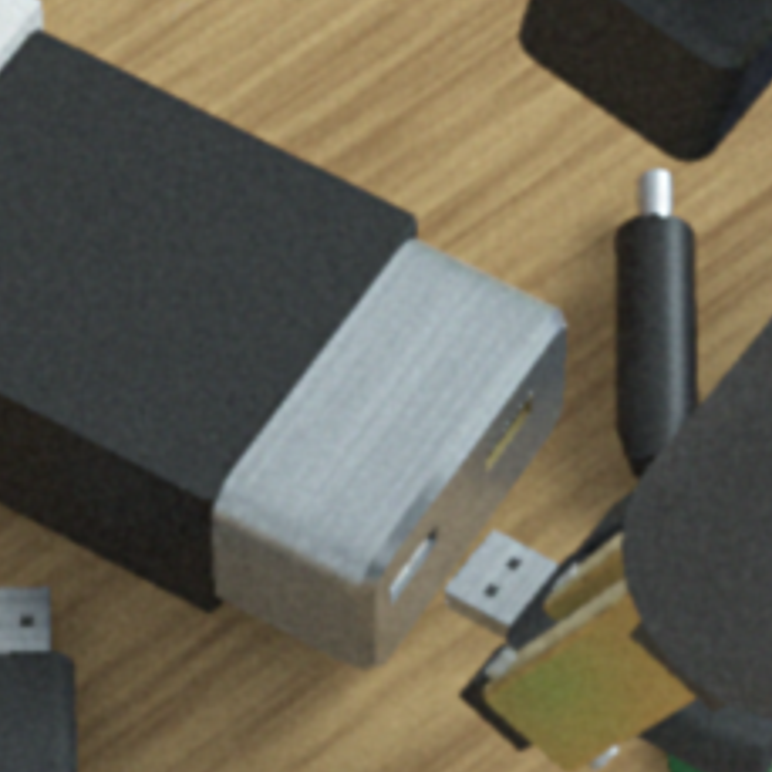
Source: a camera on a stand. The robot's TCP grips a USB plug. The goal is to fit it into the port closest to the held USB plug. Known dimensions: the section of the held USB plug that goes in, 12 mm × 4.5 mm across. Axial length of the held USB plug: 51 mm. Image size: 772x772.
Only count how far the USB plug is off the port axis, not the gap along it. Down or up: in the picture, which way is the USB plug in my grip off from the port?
up

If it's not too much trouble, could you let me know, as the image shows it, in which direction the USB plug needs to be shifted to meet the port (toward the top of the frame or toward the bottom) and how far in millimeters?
Toward the bottom of the frame, 3.0 mm

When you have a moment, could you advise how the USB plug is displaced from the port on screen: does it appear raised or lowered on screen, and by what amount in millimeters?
Raised, 3.0 mm

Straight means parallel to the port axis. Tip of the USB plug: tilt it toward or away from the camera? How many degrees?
Toward, 7°
